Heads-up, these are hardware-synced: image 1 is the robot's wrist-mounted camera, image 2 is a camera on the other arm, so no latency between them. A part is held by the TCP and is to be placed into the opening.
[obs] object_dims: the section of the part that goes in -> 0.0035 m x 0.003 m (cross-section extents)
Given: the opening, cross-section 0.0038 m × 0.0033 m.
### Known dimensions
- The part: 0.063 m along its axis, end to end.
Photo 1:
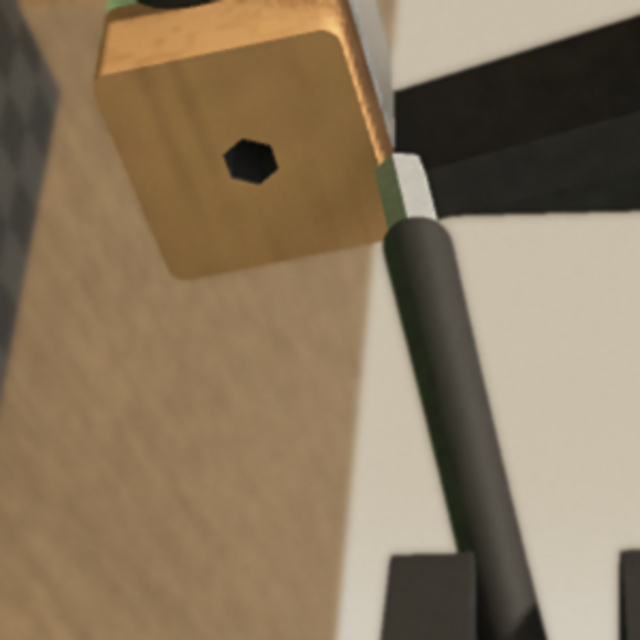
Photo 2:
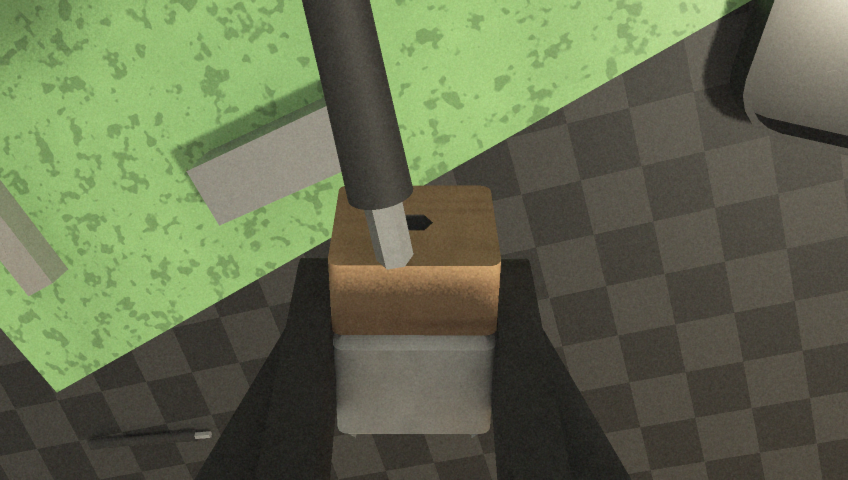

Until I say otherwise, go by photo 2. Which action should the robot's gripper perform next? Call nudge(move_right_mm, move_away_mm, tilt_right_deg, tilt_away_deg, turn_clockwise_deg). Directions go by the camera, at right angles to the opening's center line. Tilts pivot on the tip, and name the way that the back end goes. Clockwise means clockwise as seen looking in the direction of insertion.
nudge(1.9, 9.6, 10, 6, 3)
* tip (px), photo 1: (399, 170)
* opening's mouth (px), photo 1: (250, 161)
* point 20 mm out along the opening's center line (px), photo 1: (238, 354)
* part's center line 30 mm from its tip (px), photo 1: (485, 527)
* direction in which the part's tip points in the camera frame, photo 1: [-0.22, -0.78, 0.58]
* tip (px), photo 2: (395, 258)
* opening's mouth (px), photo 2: (414, 222)
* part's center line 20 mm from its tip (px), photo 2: (350, 66)
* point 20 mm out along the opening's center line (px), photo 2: (415, 35)
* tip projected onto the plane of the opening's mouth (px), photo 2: (395, 274)
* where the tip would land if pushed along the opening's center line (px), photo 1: (399, 155)

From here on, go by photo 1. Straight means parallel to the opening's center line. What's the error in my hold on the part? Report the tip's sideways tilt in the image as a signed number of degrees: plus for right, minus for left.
-8°
